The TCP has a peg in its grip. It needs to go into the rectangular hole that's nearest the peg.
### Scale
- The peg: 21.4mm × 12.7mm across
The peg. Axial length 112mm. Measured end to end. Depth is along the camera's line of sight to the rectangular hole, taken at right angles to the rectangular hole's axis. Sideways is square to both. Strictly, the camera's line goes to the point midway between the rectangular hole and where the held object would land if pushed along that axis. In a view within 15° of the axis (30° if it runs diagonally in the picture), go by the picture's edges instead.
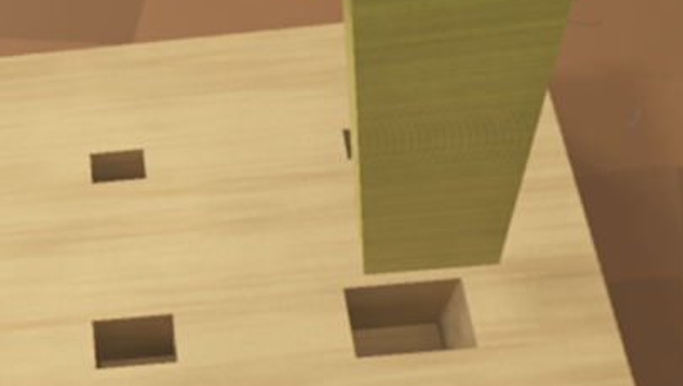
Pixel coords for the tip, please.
(425, 232)

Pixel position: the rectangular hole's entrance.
(409, 317)

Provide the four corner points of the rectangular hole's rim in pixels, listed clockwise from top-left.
(342, 288), (461, 277), (477, 348), (355, 358)

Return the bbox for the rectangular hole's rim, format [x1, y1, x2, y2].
[342, 277, 477, 358]

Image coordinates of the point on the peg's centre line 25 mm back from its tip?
(430, 179)

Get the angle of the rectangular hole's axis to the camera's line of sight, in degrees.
21°

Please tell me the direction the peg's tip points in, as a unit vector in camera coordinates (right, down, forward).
[0.24, 0.42, 0.88]

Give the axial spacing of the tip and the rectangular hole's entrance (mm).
34.0 mm

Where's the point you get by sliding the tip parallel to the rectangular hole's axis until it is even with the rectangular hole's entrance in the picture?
(395, 301)

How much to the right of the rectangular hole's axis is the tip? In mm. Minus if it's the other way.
-3.4

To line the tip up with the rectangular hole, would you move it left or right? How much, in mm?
Right, 3.4 mm

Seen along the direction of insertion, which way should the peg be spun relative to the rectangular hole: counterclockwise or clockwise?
It should be spun counterclockwise.

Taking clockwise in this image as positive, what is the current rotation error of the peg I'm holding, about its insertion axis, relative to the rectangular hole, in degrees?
+3°

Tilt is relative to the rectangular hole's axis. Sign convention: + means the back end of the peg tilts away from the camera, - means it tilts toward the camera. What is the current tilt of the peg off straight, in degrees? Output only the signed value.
-7

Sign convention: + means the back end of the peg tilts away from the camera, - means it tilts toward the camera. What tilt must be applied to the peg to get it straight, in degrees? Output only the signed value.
+7

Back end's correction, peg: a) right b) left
a

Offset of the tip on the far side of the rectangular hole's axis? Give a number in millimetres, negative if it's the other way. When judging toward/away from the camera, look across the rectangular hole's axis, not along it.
1.9

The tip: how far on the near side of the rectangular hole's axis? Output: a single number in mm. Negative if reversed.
-1.9
